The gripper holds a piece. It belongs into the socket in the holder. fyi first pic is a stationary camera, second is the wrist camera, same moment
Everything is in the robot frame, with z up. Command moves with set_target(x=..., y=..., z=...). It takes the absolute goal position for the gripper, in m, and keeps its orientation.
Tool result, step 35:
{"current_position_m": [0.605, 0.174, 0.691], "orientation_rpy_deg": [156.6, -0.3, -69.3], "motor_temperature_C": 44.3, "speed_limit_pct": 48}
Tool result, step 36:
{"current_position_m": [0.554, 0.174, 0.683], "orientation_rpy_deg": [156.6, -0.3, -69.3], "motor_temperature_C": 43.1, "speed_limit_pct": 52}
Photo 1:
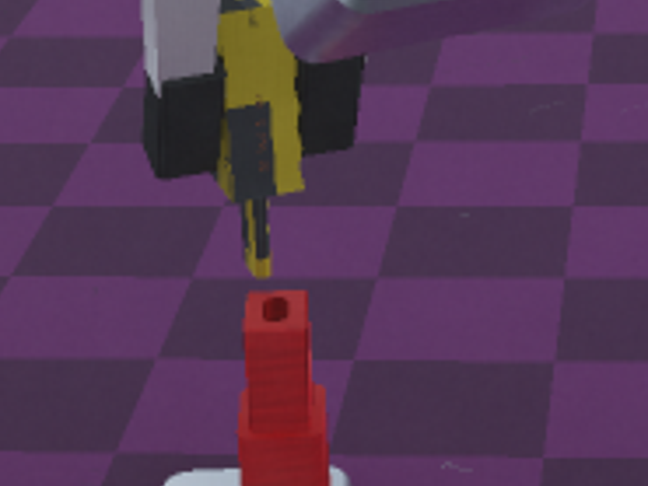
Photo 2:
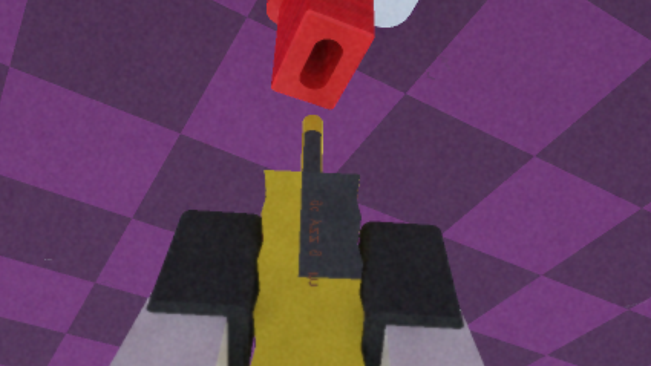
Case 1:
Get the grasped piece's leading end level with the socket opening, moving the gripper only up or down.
set_target(x=0.554, y=0.174, z=0.680)

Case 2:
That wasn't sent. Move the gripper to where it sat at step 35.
set_target(x=0.605, y=0.174, z=0.691)
